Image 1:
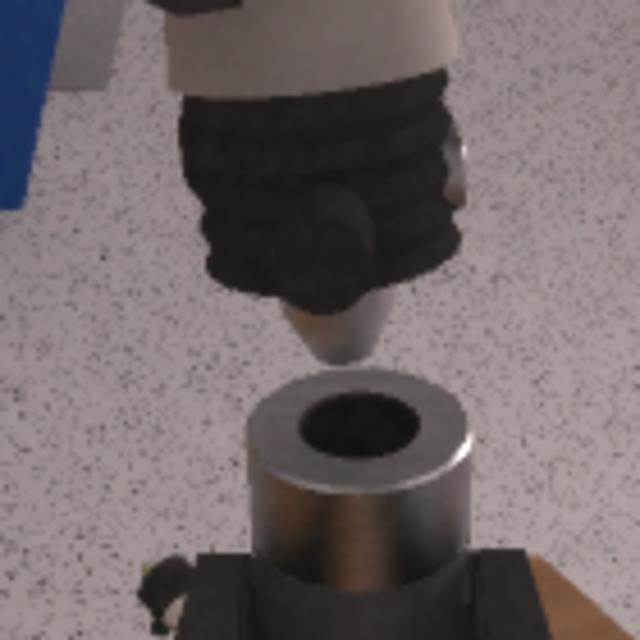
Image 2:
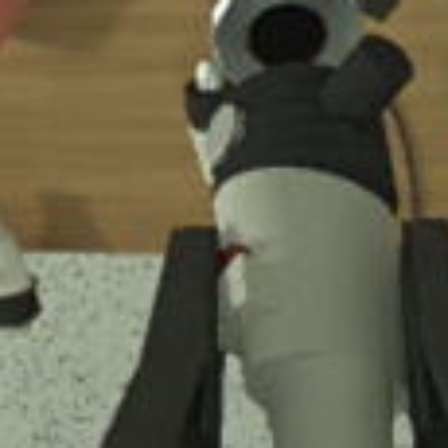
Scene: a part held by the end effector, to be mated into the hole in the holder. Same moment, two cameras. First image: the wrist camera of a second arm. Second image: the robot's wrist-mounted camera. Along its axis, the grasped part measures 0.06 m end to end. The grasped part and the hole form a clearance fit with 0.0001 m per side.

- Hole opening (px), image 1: (358, 424)
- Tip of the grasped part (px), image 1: (344, 352)
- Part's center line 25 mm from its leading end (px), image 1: (310, 48)
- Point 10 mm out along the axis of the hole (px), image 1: (357, 319)
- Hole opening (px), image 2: (288, 38)
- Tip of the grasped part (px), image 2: (291, 78)
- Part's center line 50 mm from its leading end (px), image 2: (331, 426)
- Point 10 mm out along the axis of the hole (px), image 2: (292, 82)
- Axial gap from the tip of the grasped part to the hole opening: 6.0 mm
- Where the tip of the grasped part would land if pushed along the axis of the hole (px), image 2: (288, 52)
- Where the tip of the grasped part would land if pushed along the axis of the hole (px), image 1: (345, 413)
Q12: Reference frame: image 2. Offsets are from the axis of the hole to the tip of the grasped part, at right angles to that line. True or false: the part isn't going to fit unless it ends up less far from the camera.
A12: True
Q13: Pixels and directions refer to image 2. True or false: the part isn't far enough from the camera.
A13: False
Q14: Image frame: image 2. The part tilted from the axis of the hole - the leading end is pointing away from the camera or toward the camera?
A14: Toward
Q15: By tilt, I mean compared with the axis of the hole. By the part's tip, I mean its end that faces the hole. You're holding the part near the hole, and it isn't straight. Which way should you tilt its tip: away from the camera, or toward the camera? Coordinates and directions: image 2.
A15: away
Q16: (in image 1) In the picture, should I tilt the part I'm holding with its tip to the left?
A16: Yes
